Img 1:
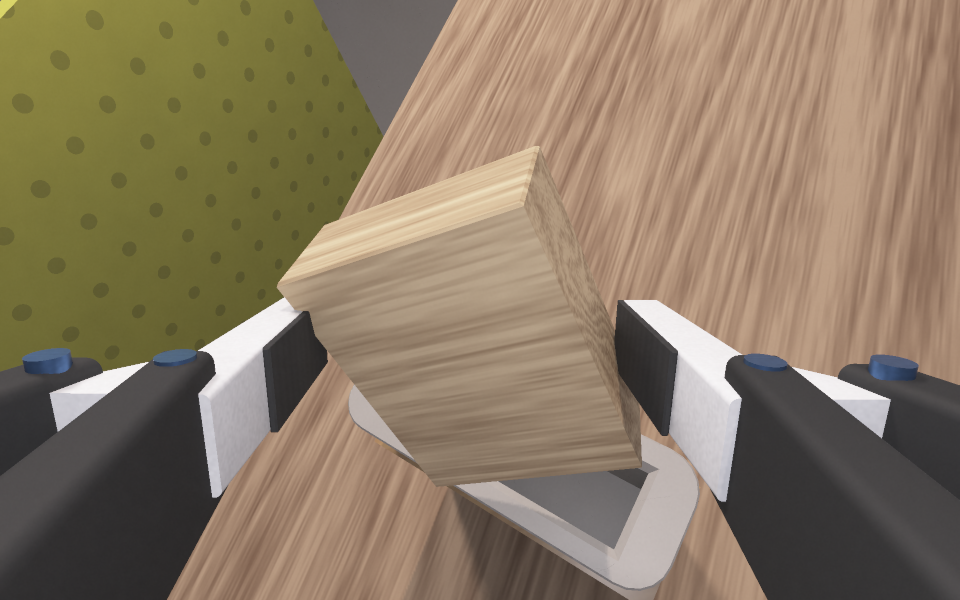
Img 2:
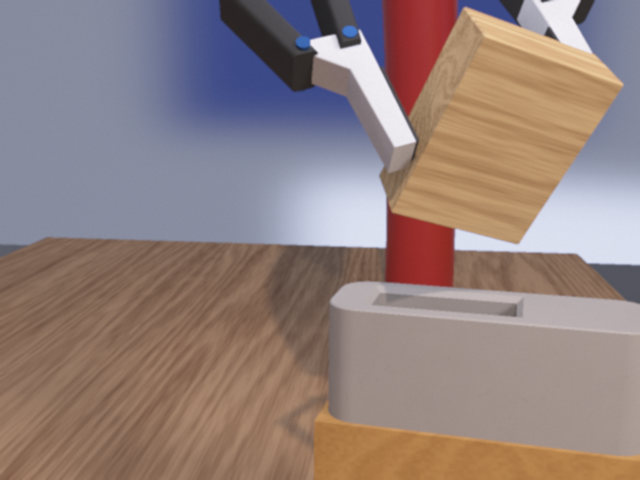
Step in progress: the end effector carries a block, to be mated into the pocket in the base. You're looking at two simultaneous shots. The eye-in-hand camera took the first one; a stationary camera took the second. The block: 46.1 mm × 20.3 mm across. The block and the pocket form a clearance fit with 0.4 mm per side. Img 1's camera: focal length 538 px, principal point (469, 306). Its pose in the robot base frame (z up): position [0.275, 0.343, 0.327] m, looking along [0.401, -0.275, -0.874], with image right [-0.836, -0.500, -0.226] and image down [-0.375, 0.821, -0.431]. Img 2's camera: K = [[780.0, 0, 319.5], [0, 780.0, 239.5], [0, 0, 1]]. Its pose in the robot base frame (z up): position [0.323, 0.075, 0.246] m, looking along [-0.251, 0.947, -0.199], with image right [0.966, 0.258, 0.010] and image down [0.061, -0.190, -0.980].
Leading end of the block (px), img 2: (448, 211)
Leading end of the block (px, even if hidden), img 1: (536, 440)
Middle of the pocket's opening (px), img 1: (549, 464)
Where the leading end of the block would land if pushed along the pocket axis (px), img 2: (444, 300)
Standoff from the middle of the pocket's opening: 0.0300 m
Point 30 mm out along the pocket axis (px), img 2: (448, 211)
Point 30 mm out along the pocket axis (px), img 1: (536, 441)
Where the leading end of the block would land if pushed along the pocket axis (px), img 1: (549, 463)
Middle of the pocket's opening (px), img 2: (444, 300)
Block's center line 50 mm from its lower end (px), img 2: (526, 76)
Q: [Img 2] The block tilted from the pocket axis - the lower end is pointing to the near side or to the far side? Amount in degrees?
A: Far side, 19.3°
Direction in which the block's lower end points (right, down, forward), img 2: [-0.37, 0.77, 0.53]
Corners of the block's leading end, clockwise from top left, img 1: (458, 419), (637, 392), (640, 467), (439, 486)
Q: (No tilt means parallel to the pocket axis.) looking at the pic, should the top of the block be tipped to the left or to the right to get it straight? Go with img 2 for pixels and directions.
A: left
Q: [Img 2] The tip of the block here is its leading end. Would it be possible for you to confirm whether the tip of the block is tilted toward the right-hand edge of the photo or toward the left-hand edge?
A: It is tilted toward the left-hand edge.
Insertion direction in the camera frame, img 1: [0.23, 0.43, 0.87]
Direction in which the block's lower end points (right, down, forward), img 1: [0.43, 0.75, 0.50]
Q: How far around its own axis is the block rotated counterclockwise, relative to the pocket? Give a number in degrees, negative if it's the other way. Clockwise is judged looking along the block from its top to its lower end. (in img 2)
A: 27.9
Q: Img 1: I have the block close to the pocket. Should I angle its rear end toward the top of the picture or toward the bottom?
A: Bottom
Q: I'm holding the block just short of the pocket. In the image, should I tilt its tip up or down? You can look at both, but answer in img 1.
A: Up
